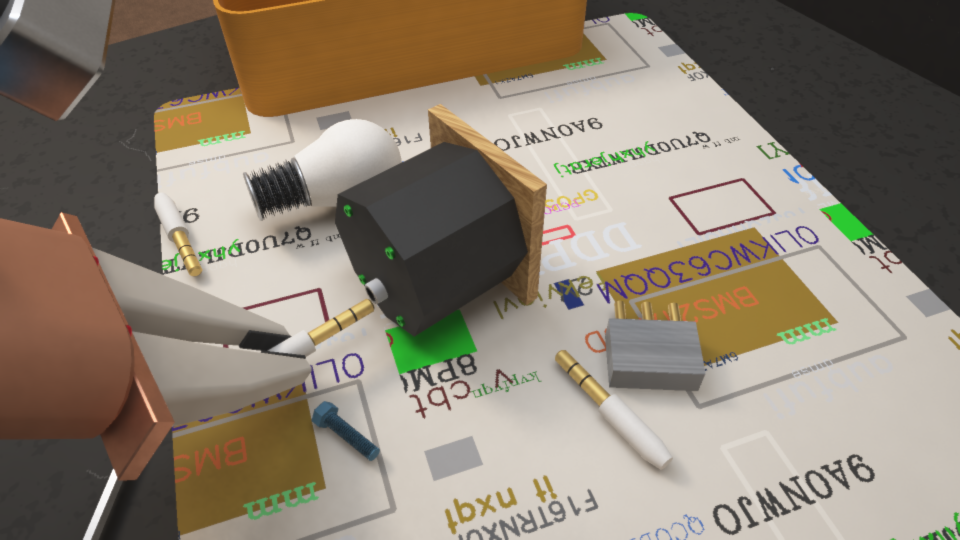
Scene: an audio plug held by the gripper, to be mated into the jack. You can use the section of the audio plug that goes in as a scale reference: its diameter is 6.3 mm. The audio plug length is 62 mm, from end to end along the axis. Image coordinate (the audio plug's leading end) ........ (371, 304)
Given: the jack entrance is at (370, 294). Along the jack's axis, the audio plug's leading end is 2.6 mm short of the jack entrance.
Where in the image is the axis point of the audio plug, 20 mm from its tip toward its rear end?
(330, 328)

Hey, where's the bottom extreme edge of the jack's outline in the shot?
(374, 301)

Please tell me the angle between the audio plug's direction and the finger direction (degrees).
47 deg

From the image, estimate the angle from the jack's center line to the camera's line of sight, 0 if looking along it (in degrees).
74 deg

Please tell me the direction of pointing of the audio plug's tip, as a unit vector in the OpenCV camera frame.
[0.78, -0.48, 0.41]

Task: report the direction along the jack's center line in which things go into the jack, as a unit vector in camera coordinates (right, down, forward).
[0.78, -0.47, 0.41]

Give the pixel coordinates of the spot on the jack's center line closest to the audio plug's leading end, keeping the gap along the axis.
(365, 297)

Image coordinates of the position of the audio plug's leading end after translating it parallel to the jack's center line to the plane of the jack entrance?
(376, 301)

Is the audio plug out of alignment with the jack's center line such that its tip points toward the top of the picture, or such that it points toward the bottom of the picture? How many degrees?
0 deg

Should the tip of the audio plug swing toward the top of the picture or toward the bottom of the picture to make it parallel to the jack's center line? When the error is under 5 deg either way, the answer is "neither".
neither

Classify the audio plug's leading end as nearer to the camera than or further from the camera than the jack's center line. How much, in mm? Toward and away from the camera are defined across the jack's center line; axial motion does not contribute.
Nearer, 2.8 mm

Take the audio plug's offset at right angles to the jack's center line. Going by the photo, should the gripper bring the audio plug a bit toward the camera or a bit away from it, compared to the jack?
A bit away from the camera, 2.8 mm.

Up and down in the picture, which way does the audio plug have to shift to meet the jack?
Up

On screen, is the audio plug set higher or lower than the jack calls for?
lower
